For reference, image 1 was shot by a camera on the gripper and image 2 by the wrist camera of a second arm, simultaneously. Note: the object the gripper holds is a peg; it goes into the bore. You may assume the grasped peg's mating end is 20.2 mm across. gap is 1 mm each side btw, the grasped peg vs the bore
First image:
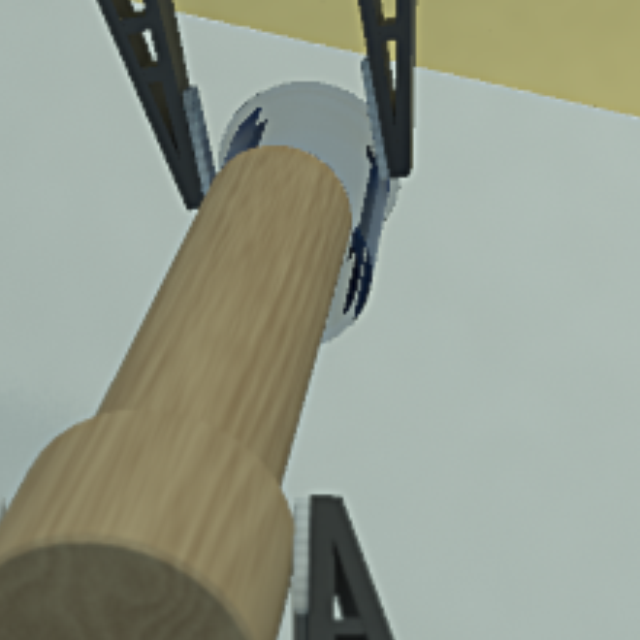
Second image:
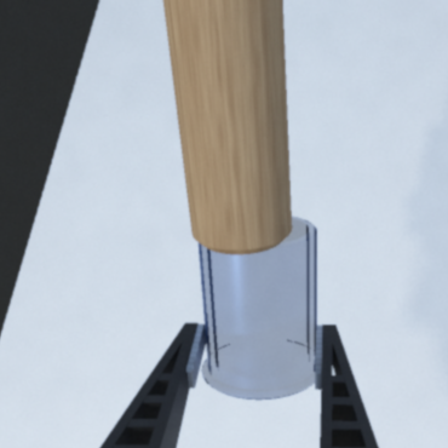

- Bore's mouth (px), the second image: (257, 229)
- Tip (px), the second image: (242, 237)
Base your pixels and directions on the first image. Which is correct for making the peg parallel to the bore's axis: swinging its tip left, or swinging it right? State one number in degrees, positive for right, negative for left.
-2
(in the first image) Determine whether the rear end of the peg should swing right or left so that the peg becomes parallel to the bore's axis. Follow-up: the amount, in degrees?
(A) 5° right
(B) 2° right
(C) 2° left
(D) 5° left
B
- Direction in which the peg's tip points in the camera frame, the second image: [0.01, 0.84, 0.55]
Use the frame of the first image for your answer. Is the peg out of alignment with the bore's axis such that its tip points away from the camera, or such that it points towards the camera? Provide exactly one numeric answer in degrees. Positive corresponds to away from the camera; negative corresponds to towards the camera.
5
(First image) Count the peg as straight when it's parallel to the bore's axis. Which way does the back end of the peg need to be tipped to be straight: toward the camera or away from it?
The back end needs to be tipped away from the camera.
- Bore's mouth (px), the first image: (280, 272)
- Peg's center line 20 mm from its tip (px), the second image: (234, 138)
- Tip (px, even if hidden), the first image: (279, 213)
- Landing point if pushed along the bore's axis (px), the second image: (243, 242)
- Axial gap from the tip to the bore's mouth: 0.9 mm
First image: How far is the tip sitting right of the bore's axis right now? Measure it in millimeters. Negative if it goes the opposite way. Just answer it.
-2.4
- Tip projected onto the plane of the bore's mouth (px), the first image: (280, 210)
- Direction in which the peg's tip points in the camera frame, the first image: [0.13, -0.53, 0.84]
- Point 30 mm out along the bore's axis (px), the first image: (249, 382)
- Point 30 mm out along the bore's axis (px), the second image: (251, 79)
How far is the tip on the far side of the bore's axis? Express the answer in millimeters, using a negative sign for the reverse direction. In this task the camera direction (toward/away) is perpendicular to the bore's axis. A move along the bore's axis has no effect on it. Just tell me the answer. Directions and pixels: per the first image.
-9.1
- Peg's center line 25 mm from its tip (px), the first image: (252, 283)
